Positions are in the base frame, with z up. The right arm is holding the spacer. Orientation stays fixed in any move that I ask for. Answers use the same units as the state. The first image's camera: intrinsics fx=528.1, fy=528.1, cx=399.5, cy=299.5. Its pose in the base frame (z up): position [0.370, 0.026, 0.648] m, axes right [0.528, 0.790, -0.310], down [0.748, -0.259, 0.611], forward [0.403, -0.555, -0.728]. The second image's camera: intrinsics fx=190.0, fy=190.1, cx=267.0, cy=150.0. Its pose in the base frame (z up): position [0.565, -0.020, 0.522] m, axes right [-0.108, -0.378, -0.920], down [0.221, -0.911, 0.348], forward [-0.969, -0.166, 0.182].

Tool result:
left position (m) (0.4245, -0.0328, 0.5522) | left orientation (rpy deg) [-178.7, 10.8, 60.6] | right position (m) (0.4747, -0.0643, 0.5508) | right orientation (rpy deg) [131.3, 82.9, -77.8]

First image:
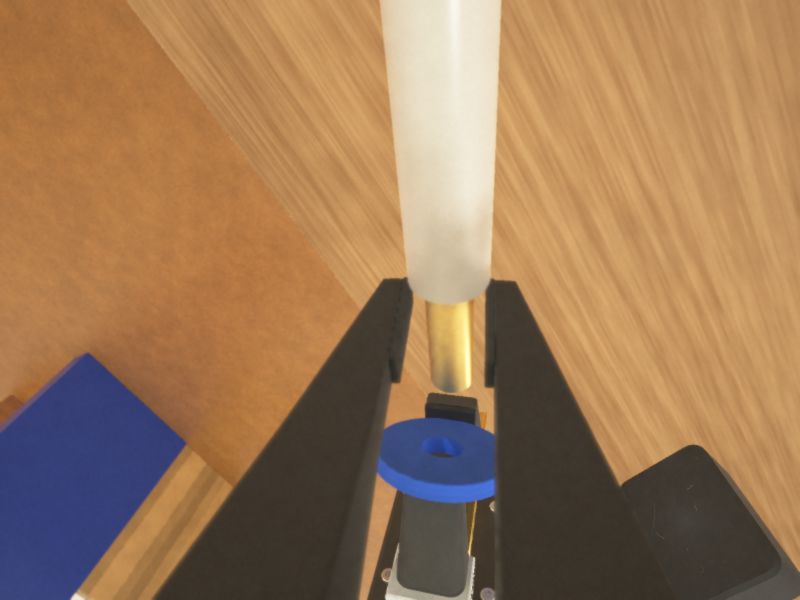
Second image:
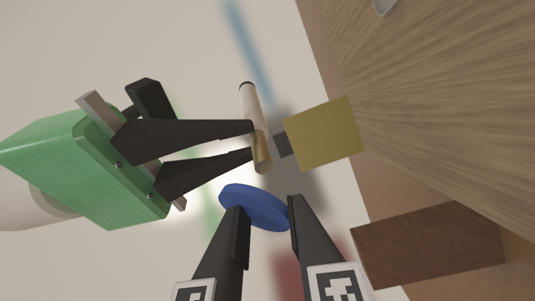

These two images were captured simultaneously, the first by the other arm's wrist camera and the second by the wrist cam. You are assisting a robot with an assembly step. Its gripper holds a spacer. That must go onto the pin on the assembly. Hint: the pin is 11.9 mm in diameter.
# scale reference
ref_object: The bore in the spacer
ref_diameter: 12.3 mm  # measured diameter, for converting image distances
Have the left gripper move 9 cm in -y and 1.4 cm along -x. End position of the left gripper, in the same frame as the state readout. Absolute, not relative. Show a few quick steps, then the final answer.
Now at (0.4245, -0.0328, 0.5522)
Move by (-0.0140, -0.0900, 0.0000)
x: 0.4245 - 0.0140 = 0.4105
y: -0.0328 - 0.0900 = -0.1228
z: 0.5522 + 0.0000 = 0.5522
Answer: (0.4105, -0.1228, 0.5522)
